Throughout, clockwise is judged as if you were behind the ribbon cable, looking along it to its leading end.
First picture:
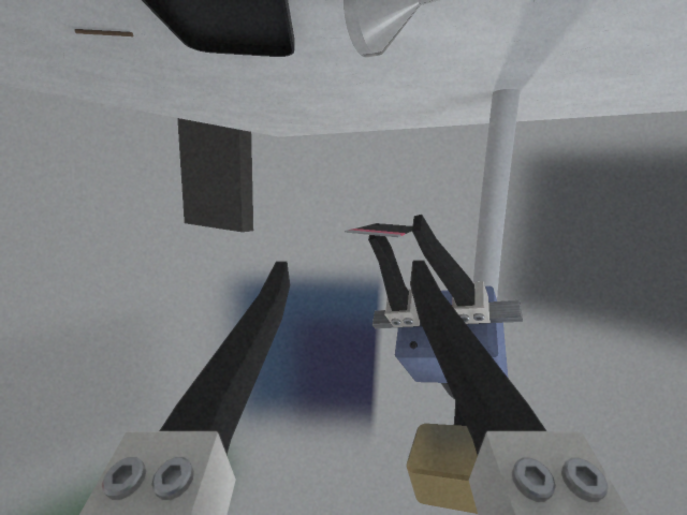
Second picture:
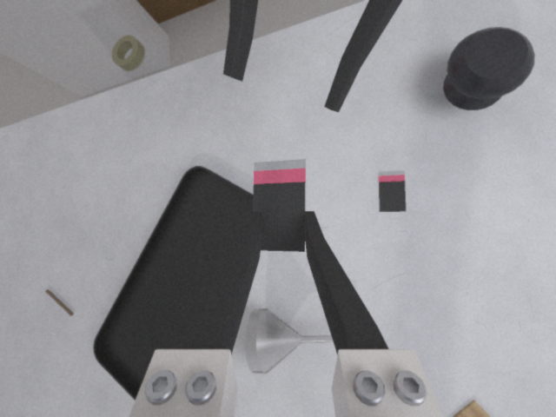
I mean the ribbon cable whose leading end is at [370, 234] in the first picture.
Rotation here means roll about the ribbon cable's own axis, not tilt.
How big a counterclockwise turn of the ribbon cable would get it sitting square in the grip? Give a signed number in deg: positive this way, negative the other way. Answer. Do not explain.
-15.5
